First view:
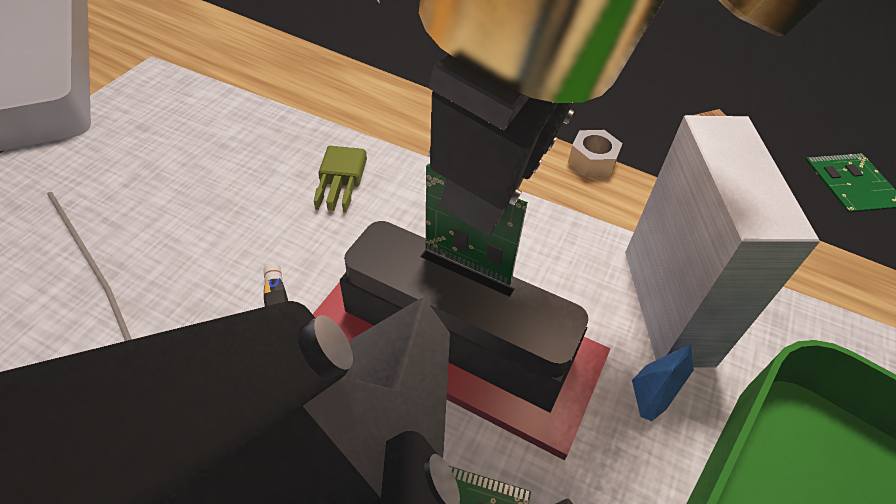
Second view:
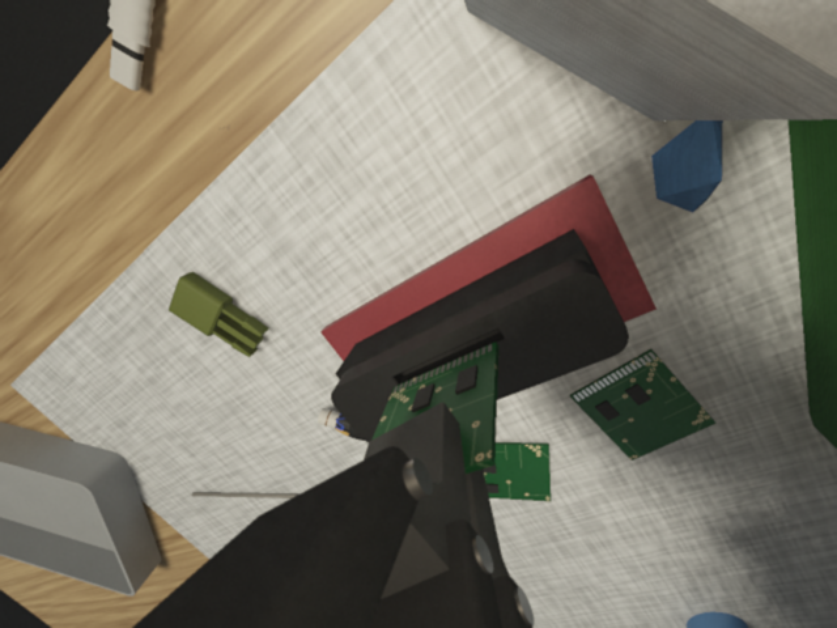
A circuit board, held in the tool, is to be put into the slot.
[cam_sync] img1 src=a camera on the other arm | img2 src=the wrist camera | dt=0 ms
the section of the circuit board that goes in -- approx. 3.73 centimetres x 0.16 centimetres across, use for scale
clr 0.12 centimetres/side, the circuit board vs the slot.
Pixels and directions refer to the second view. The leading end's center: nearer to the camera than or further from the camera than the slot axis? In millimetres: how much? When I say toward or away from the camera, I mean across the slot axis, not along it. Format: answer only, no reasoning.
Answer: 0.1 mm nearer
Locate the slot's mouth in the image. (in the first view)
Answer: (466, 272)
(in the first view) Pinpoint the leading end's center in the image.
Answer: (467, 265)
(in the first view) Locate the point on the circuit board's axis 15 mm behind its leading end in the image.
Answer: (469, 240)
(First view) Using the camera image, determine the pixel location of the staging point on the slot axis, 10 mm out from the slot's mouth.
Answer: (468, 256)
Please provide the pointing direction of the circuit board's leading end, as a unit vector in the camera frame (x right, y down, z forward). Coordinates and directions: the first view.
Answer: [-0.04, 0.64, 0.77]
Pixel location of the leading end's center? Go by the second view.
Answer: (443, 367)
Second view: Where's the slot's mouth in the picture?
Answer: (445, 359)
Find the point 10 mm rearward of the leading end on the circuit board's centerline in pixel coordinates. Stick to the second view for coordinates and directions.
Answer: (438, 387)
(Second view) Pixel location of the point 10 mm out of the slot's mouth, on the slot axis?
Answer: (440, 377)
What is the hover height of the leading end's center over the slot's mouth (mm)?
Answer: 4.5
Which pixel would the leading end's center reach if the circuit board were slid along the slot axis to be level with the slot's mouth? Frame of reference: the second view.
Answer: (445, 359)
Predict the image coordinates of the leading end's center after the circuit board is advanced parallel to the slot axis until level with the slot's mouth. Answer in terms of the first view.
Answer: (466, 272)
